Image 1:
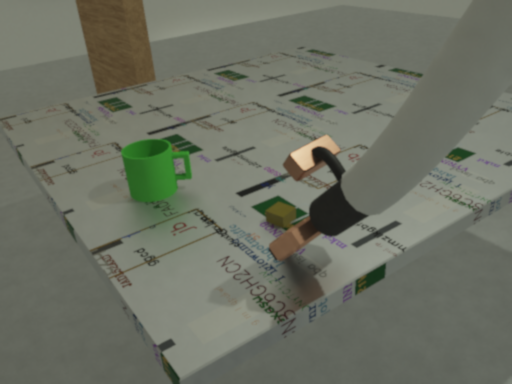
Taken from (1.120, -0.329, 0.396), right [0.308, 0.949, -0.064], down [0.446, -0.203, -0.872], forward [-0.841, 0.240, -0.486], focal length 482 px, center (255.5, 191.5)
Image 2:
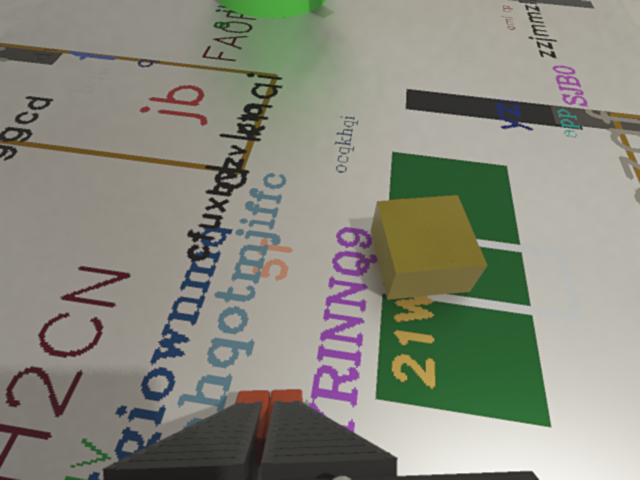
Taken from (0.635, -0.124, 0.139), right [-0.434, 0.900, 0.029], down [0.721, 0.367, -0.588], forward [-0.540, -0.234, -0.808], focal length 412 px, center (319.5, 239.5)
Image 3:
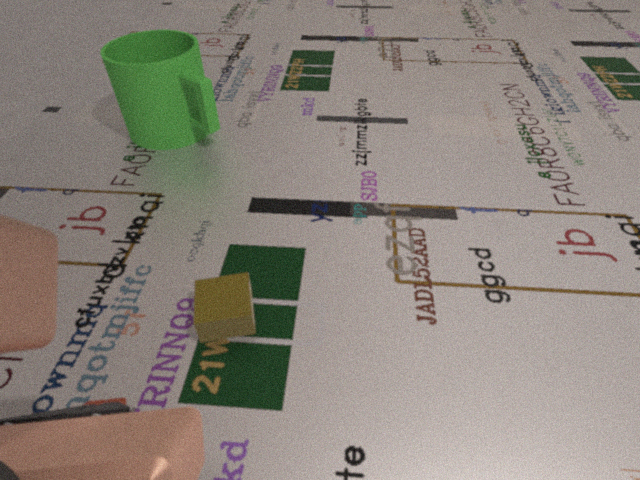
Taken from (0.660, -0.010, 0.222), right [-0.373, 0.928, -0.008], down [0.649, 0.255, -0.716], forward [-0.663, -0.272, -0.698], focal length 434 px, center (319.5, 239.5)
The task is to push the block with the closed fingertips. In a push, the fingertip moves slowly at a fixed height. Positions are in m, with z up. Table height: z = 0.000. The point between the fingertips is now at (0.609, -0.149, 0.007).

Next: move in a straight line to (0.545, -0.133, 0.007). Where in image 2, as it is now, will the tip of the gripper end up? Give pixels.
(391, 264)

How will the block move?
It slides along with almost no turn.
